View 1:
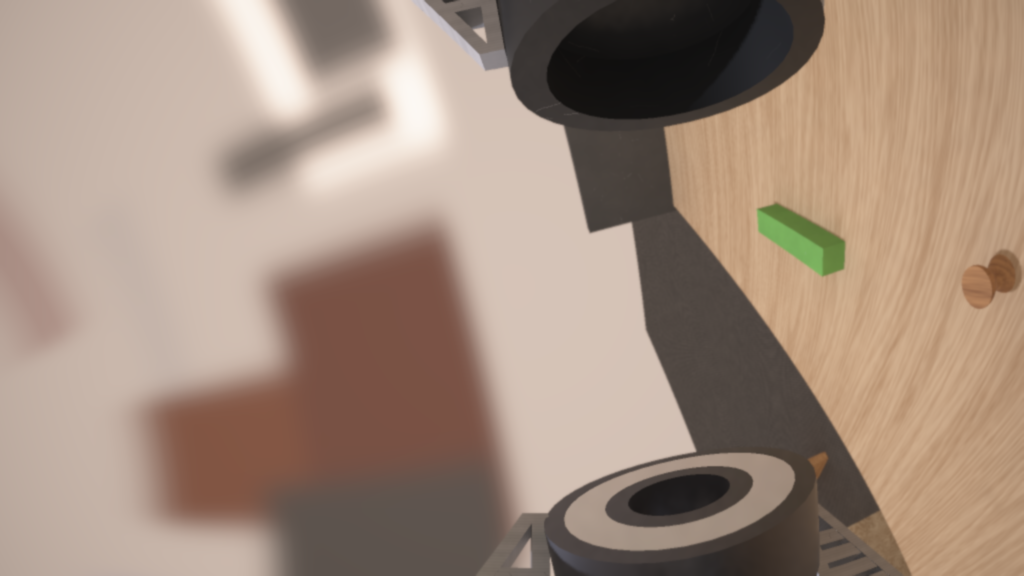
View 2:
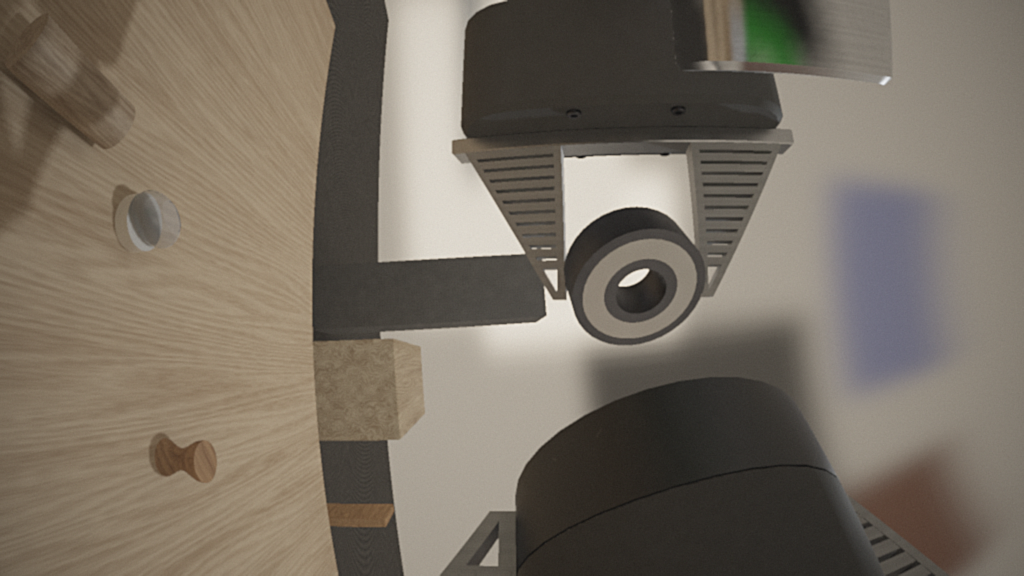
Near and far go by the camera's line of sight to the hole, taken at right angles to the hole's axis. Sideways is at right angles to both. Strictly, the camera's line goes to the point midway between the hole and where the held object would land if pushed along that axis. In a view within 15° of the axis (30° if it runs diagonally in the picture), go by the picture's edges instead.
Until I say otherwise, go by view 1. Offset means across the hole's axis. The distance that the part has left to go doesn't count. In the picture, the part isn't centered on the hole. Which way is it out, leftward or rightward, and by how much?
Leftward, 11 mm

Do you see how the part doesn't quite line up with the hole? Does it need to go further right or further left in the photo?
It needs to go further right.

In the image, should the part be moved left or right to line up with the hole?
Right

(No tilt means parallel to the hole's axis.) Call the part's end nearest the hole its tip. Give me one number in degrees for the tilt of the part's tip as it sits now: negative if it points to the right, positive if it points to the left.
+5°

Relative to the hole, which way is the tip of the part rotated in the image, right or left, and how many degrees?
Left, 5 degrees

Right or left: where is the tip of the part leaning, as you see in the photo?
left

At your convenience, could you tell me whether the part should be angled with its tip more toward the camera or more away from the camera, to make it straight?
Toward

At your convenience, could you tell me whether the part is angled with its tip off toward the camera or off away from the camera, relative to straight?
Away
